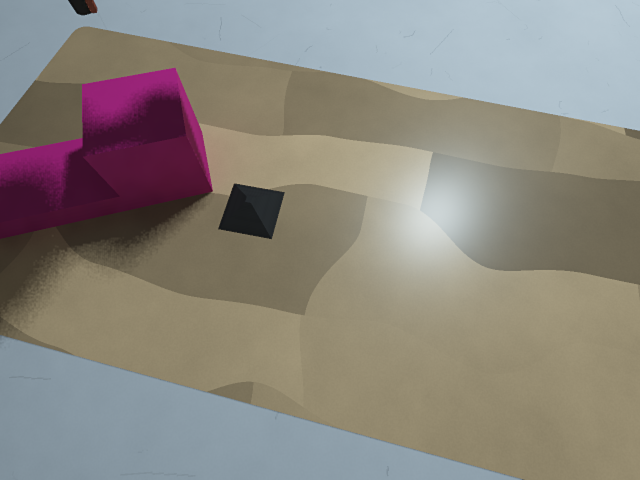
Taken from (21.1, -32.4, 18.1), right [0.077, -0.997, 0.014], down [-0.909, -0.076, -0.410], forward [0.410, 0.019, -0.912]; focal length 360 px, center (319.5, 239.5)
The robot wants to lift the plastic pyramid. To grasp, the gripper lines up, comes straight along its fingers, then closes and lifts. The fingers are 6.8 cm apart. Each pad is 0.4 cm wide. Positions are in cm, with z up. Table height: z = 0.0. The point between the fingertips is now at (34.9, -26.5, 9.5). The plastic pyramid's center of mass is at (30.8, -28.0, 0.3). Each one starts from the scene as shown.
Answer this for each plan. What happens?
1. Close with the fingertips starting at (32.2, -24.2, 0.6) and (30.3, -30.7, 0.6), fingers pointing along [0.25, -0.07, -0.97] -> A finger hits the stepped block on the way in.
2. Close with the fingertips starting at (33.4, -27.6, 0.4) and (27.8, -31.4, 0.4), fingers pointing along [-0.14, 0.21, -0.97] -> It slips out of the fingers as they lift.
